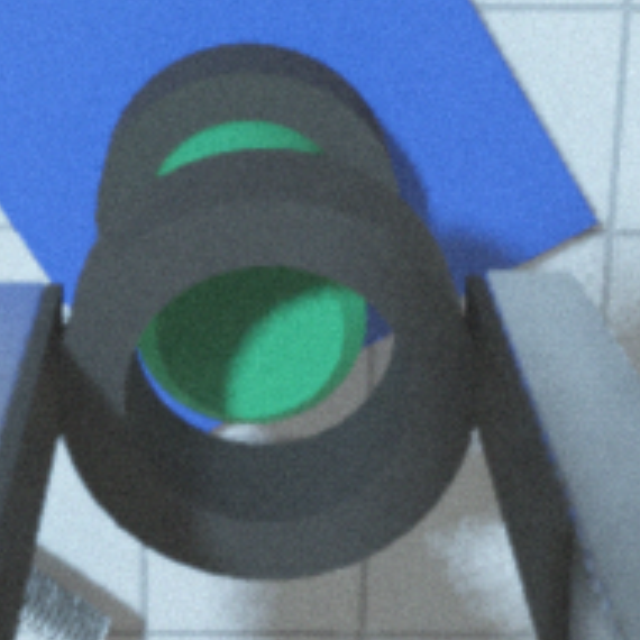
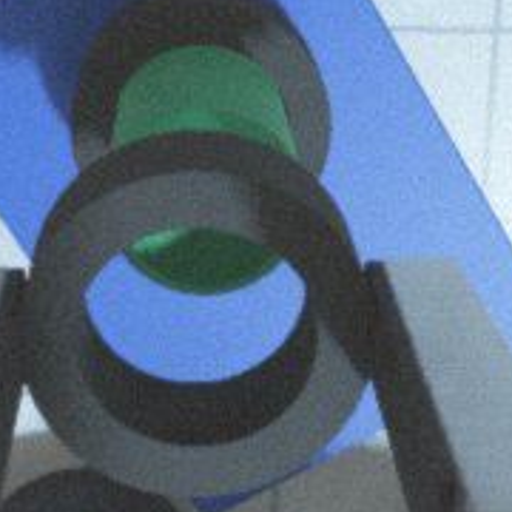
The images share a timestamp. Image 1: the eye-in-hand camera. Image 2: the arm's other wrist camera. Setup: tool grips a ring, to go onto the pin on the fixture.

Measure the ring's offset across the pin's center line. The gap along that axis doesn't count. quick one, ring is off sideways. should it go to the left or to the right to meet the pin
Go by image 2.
to the right
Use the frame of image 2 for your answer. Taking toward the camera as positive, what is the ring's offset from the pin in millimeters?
-3.9 mm
